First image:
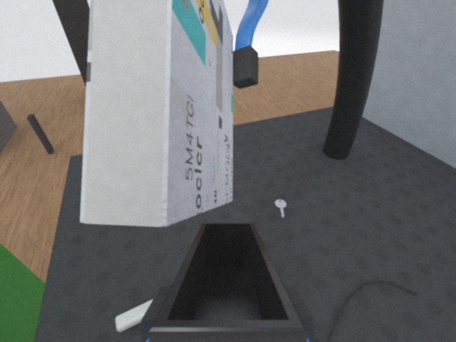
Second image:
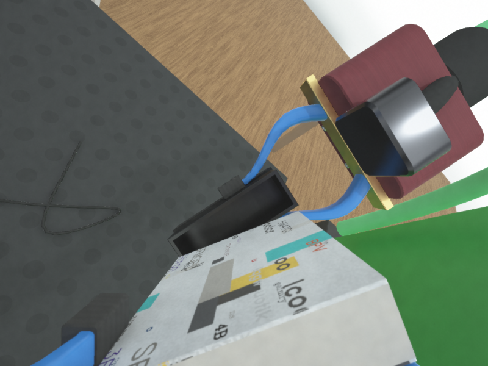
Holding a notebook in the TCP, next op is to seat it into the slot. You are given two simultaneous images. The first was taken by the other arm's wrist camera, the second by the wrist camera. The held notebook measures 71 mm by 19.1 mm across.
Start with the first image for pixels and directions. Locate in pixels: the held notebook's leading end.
(187, 207)

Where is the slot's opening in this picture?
(228, 249)

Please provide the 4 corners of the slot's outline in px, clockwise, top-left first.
(206, 224), (249, 224), (289, 320), (166, 320)

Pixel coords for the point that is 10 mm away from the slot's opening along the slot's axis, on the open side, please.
(228, 219)

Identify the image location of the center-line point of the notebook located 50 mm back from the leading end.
(190, 68)

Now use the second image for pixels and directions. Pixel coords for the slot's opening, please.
(233, 222)

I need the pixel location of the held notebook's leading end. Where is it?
(244, 250)

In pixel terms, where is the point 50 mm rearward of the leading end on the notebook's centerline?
(243, 296)

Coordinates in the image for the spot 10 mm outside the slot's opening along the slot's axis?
(234, 225)

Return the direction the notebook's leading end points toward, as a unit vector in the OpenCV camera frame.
[0.00, -0.05, 1.00]

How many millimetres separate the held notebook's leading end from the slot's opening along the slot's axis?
13.6 mm

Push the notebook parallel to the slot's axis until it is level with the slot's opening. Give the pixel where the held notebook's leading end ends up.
(243, 243)

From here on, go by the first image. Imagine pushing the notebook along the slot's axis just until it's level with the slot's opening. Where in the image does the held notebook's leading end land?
(187, 247)

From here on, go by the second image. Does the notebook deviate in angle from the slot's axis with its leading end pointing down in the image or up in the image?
Up

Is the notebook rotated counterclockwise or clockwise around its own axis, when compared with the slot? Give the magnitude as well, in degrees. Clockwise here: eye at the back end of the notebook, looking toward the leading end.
Clockwise, 11°

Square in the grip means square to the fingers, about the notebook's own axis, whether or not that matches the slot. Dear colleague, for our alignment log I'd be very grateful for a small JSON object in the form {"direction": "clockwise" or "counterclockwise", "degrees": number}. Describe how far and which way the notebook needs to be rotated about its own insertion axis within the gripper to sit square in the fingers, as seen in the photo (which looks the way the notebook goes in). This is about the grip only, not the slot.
{"direction": "clockwise", "degrees": 23}

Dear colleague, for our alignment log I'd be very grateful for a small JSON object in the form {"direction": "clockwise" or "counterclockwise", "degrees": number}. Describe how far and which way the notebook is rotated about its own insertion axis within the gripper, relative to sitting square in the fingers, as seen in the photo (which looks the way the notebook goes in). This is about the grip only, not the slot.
{"direction": "counterclockwise", "degrees": 23}

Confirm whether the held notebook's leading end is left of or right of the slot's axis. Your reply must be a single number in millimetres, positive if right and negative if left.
5.6

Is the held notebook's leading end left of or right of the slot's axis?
Right

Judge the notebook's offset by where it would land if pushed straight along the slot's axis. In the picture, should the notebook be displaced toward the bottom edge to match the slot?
No

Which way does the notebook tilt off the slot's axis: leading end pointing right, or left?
Right

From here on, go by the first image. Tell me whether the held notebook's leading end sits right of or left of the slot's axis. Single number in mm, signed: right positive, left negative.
-13.8

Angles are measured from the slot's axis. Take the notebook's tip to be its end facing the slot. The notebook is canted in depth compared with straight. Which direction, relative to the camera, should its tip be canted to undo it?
Away from the camera

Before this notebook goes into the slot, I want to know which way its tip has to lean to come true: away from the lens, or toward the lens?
Away from the lens

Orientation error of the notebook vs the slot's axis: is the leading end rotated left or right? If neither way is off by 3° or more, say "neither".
neither
